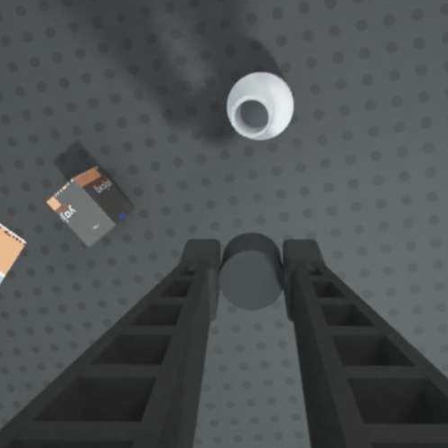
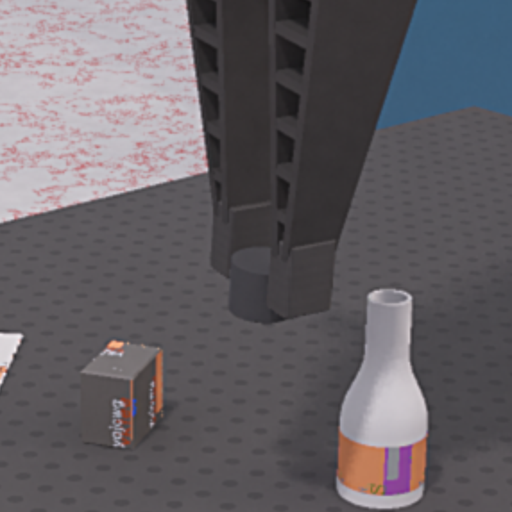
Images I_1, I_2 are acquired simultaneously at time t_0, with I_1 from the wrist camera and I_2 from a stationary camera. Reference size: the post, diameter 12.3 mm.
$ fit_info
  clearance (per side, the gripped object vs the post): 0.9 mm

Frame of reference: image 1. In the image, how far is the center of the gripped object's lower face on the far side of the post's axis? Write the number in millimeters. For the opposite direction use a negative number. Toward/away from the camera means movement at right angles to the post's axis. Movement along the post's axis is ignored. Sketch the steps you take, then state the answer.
Image 1: leading end at (251, 259), post at (251, 117)
Image 2: leading end at (261, 309), post at (389, 297)
Let g be the gap along the axis, d the offset away from image 1's camera, and s the offset to the right in image 1
s ≈ 13.2 mm
In image 1 it looks 33.2 mm out along the axis: 0.13 g + 0.92 d - 0.37 s = 33.2
In image 2 it looks -4.9 mm out along the axis: 0.94 g - 0.12 d - 0.33 s = -4.9
Solving: g = 4.6 mm, d = 40.7 mm
So: 40.7

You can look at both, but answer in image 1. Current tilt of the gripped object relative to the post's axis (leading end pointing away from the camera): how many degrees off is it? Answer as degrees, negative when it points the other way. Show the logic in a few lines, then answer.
If it were straight, the gripped object would be seen about 25° from end-on
It's seen about 24° from end-on
Its rear end leans 25 - 24 = 1° towards the camera, so its leading end points away from the camera
So: 1

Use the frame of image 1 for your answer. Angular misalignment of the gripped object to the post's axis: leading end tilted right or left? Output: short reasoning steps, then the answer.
Leading end at (251, 259)
10 mm back along its center line: (251, 274)
If it were straight, that would be at (248, 274)
The difference has a component of 2.9 px right
At about 3.52 px/mm, that's 2.9 / 3.52 = 0.8 mm
Its rear end leans asin(0.8 / 10) = 5° that way, so its leading end points left
So: left
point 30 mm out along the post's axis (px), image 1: (240, 130)
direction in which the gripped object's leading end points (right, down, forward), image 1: [0.01, -0.25, 0.97]
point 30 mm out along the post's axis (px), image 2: (395, 193)
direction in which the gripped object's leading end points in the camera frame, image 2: [-0.08, 0.88, 0.46]
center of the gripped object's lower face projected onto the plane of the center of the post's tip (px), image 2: (261, 325)
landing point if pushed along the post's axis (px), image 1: (252, 253)

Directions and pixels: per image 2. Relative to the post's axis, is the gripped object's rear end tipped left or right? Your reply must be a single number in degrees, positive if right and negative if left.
3
